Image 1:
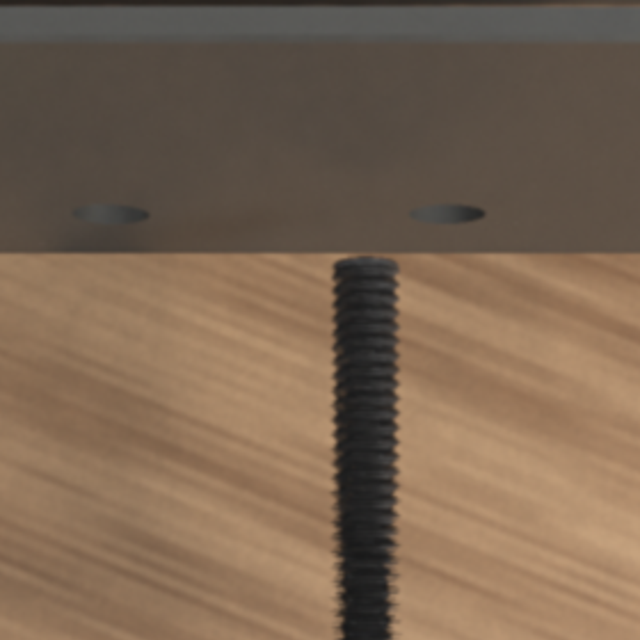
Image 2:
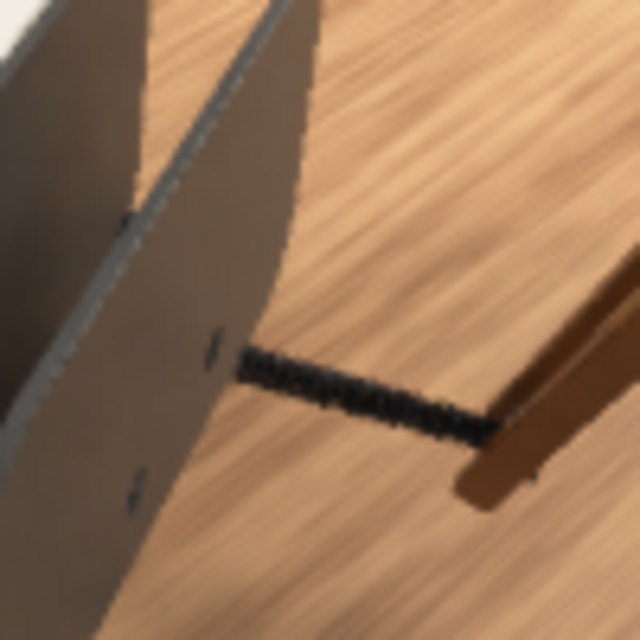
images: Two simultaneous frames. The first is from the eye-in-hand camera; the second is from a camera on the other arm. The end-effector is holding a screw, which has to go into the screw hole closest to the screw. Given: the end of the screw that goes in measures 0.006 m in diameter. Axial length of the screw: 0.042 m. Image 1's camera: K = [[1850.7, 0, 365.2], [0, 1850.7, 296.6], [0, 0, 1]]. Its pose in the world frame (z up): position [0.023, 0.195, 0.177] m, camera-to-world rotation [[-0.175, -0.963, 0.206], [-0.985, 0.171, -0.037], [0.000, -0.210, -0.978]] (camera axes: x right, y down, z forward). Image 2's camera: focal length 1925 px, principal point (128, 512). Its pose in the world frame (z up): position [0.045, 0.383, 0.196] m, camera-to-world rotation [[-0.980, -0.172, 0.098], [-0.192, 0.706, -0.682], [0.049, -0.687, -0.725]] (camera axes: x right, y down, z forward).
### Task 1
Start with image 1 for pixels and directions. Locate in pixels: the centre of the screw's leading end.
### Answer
(365, 263)
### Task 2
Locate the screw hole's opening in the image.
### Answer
(447, 214)
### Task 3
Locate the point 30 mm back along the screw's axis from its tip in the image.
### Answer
(365, 620)
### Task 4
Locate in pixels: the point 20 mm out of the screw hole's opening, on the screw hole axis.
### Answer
(449, 436)
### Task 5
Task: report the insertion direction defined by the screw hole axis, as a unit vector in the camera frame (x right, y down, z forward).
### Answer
[0.00, -0.98, 0.21]
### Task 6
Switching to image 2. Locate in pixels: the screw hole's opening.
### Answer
(212, 351)
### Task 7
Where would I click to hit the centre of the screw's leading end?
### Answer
(240, 362)
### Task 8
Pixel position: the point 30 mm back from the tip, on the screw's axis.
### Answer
(456, 425)
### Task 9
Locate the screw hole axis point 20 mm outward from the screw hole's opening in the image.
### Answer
(349, 391)
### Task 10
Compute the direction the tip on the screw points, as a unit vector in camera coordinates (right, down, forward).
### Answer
[-0.93, -0.29, 0.22]
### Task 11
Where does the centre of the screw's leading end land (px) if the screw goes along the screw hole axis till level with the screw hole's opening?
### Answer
(198, 349)
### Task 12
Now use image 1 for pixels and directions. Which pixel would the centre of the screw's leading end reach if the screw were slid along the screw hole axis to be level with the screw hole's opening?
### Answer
(365, 196)
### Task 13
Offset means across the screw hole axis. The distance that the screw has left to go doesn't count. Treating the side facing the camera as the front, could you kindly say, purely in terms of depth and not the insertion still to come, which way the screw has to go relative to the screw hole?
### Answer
Toward the back
